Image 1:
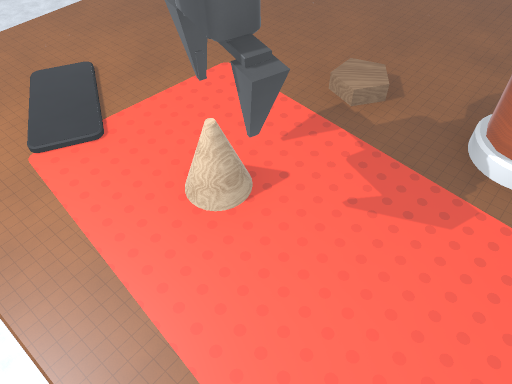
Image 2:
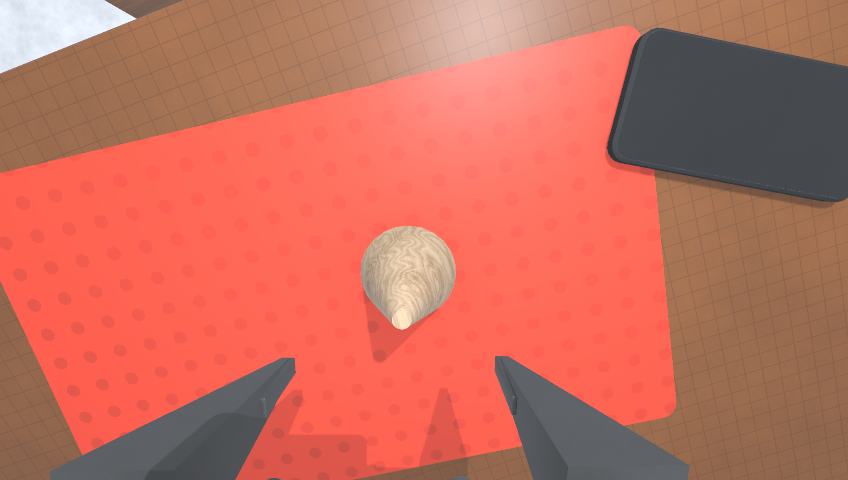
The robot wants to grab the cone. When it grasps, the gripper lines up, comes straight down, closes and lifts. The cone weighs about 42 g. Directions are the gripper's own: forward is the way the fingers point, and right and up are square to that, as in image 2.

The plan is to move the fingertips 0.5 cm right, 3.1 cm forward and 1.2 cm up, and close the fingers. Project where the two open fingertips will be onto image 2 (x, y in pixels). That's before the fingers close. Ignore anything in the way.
(329, 305) and (490, 304)

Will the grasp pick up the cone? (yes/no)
yes
